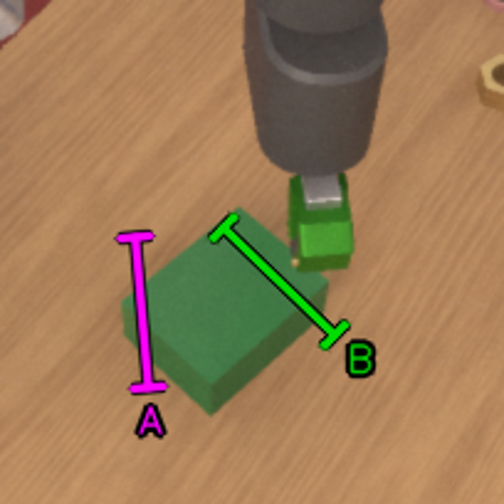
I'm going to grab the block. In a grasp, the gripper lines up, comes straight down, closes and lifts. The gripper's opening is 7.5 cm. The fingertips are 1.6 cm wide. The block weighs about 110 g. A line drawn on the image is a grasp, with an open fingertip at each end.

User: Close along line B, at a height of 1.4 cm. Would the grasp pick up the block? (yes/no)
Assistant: yes
